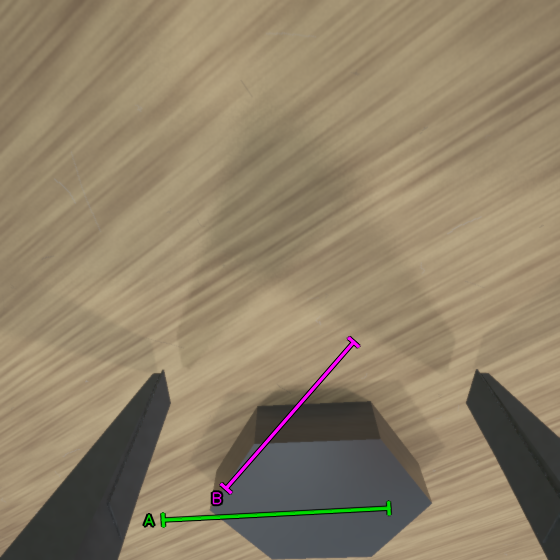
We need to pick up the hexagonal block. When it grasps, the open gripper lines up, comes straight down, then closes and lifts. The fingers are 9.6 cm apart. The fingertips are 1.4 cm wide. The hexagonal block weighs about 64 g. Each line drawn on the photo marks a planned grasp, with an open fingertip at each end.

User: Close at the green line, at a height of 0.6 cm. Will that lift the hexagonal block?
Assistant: No.

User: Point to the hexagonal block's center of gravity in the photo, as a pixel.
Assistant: (317, 485)
